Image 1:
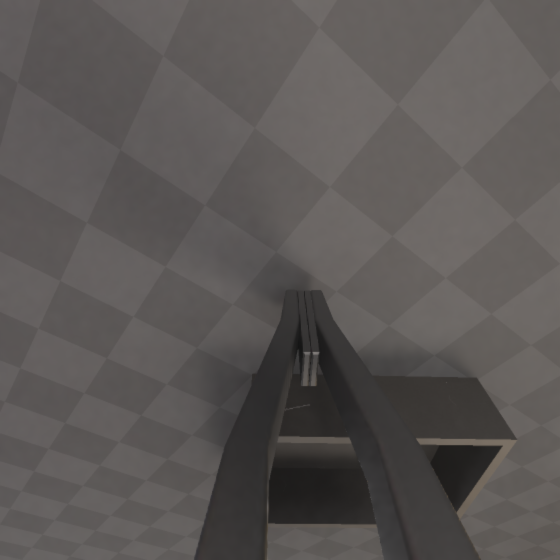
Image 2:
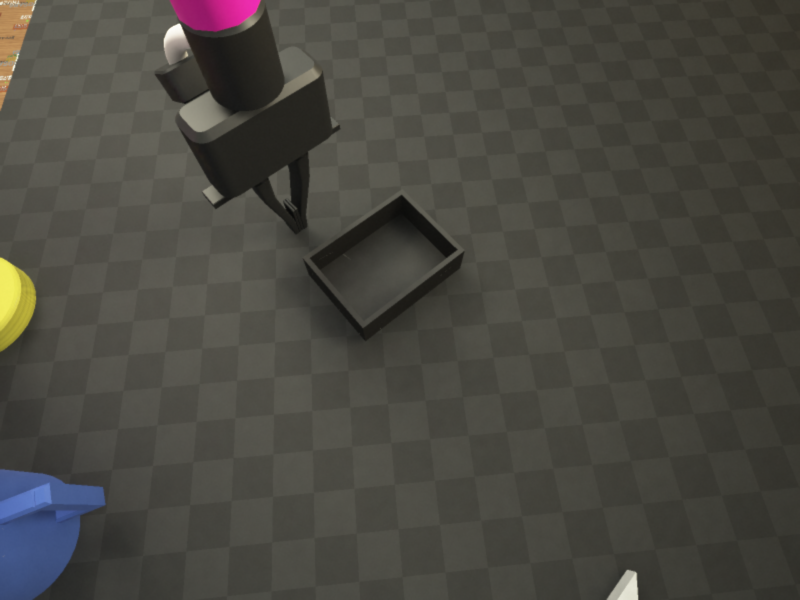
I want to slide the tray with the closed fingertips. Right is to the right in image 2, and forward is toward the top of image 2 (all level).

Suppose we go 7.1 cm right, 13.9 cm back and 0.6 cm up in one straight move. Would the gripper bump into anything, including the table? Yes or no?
Yes
